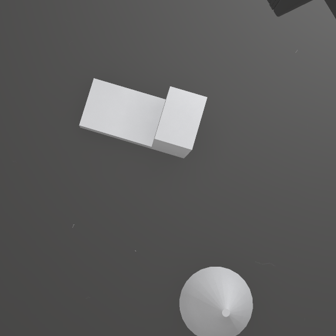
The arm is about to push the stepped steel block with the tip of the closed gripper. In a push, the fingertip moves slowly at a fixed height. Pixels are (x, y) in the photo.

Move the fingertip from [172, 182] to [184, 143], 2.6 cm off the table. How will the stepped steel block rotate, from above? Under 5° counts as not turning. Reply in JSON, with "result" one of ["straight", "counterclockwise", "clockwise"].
{"result": "counterclockwise"}
